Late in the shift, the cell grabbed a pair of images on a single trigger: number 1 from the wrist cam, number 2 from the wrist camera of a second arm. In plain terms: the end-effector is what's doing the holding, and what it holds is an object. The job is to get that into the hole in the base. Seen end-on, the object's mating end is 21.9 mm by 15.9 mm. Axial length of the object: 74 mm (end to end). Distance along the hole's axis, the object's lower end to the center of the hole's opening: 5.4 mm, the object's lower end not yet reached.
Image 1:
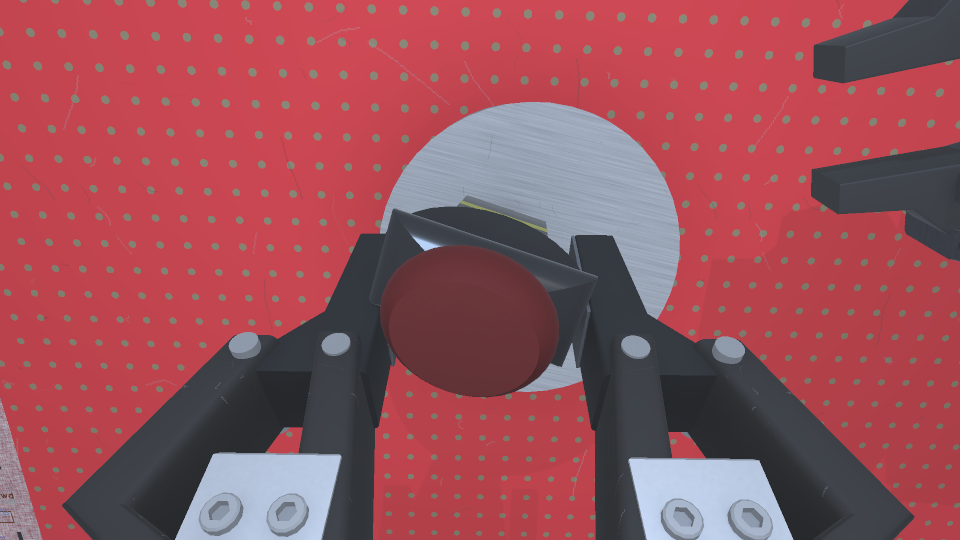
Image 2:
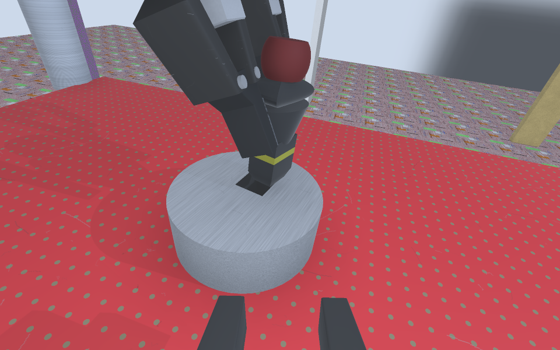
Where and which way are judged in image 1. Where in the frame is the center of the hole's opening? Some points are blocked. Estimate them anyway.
(487, 249)

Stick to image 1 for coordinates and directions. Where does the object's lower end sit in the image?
(498, 231)

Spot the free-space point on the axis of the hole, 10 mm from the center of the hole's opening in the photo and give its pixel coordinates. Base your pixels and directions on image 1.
(487, 259)

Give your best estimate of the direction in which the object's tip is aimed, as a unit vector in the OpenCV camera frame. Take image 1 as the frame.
[0.10, -0.28, 0.96]

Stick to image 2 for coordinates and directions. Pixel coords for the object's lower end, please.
(269, 177)

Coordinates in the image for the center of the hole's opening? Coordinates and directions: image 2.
(259, 179)

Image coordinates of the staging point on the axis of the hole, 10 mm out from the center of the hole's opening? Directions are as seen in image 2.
(260, 166)

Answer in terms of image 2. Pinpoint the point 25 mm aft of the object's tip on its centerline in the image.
(274, 139)

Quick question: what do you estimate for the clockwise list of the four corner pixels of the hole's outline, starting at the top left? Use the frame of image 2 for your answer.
(235, 184), (257, 165), (282, 175), (262, 196)

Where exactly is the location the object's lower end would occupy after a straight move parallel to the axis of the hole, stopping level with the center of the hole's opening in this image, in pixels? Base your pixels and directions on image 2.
(268, 184)

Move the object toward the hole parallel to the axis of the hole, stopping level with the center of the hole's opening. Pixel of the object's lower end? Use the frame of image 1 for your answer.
(497, 227)

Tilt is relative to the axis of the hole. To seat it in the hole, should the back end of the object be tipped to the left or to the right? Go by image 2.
left

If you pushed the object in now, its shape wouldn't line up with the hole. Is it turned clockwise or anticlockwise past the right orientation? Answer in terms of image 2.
It's turned clockwise past it.

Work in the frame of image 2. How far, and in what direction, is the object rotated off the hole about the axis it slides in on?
4.1 degrees clockwise

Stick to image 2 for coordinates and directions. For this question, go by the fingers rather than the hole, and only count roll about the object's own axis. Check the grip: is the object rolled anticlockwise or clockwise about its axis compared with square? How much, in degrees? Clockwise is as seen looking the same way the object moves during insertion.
17.5 degrees clockwise

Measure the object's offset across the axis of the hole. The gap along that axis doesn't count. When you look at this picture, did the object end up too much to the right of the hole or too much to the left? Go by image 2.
right

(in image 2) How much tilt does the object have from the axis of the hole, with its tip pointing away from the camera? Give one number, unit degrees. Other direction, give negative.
-5.5

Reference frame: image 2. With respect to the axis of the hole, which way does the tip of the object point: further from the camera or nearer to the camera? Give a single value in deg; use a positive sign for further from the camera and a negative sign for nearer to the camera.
-5.5

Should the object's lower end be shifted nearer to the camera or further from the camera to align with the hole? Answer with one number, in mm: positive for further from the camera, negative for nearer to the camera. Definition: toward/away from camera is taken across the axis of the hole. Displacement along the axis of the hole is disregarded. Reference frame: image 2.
5

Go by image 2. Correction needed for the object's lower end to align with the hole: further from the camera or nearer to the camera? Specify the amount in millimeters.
5 mm further
